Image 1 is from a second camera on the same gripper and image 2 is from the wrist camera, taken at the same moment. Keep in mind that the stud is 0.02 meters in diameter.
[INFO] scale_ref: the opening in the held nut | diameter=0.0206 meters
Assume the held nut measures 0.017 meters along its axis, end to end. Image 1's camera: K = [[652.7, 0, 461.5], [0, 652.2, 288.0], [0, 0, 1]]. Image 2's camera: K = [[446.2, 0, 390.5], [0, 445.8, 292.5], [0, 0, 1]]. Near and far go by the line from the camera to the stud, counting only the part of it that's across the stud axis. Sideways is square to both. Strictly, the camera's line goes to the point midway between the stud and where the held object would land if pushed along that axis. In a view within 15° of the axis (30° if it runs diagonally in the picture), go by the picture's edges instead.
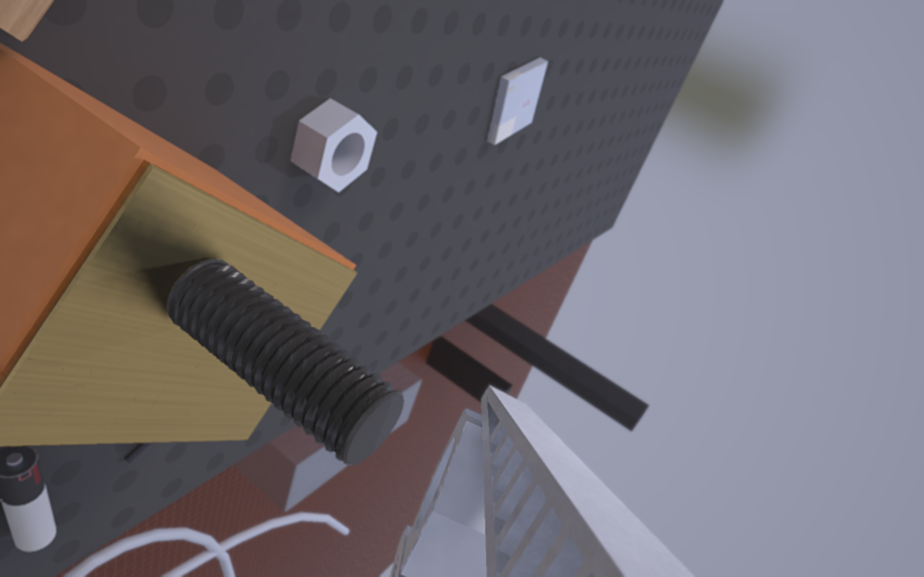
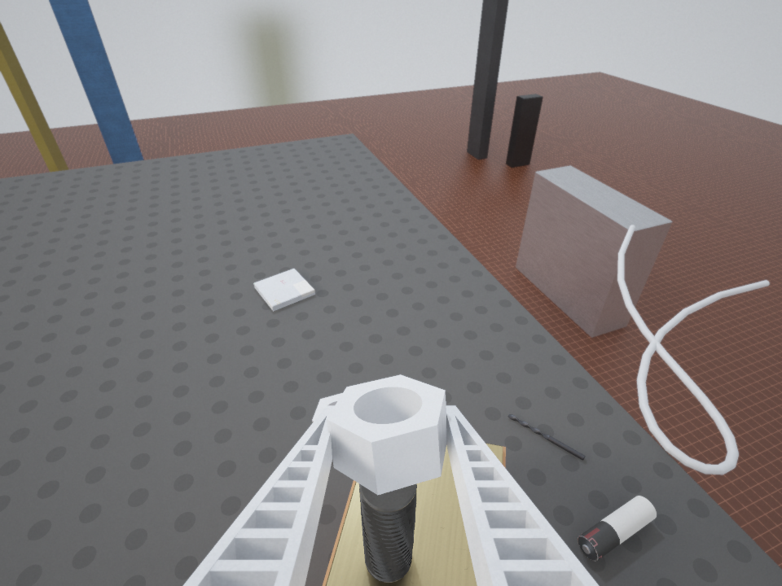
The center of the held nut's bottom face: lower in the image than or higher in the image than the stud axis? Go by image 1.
Lower
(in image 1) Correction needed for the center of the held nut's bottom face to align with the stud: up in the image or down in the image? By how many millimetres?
1.4 mm up
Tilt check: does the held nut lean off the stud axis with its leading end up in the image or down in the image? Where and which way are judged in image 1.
Down
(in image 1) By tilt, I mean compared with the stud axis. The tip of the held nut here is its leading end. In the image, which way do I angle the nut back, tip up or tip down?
Tip up
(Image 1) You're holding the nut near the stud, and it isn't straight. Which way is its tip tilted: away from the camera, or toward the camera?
toward
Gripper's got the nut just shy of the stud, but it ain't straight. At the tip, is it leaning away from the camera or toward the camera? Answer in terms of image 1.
Toward
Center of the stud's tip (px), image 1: (376, 430)
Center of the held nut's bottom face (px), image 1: (434, 484)
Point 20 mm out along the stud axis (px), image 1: (448, 486)
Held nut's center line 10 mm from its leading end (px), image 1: (478, 504)
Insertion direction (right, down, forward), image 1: [-0.79, -0.51, 0.34]
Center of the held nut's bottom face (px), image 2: (392, 452)
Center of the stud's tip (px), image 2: (388, 481)
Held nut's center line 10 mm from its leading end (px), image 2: (389, 424)
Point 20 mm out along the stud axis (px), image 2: (387, 447)
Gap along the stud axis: 17.2 mm
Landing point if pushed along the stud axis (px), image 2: (392, 482)
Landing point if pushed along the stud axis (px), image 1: (373, 436)
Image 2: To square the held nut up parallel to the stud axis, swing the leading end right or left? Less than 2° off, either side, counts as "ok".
Left
